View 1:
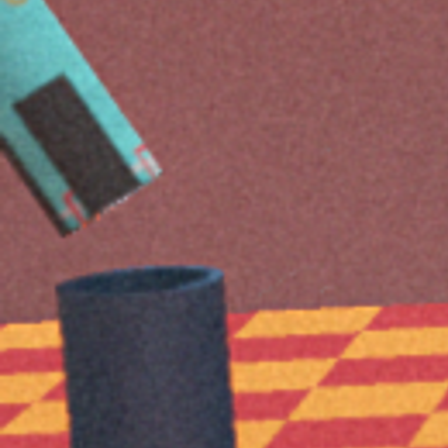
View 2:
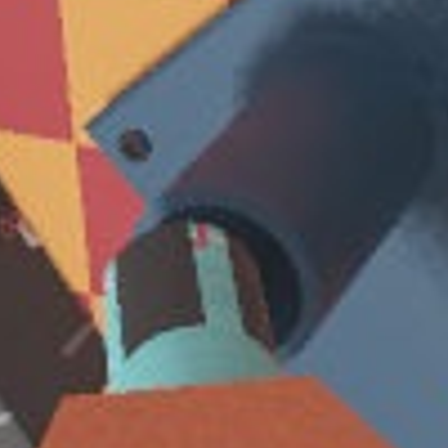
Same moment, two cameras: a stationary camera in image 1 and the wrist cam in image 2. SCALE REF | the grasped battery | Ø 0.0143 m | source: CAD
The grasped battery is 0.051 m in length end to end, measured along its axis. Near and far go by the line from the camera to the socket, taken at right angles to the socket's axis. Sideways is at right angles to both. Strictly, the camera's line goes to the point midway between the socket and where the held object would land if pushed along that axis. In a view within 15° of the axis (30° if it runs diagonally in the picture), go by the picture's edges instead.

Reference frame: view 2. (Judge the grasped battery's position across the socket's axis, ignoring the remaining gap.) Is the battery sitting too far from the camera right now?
No
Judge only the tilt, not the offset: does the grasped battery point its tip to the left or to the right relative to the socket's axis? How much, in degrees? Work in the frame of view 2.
25° left
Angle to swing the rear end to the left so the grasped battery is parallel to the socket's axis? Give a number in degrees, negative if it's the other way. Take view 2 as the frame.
25
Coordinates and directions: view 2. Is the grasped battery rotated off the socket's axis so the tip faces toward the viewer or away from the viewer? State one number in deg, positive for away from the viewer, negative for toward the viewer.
18
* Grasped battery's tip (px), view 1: (113, 206)
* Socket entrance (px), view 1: (140, 280)
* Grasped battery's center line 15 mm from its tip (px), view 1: (42, 104)
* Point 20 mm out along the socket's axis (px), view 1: (126, 121)
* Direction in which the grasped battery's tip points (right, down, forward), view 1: [0.54, 0.83, 0.13]
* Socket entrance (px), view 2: (221, 283)
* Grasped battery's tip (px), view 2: (180, 289)
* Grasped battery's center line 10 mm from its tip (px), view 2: (190, 351)
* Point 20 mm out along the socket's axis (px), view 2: (126, 395)
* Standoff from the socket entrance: 10.3 mm
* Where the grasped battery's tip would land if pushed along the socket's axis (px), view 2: (228, 234)
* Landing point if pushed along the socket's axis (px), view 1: (121, 289)
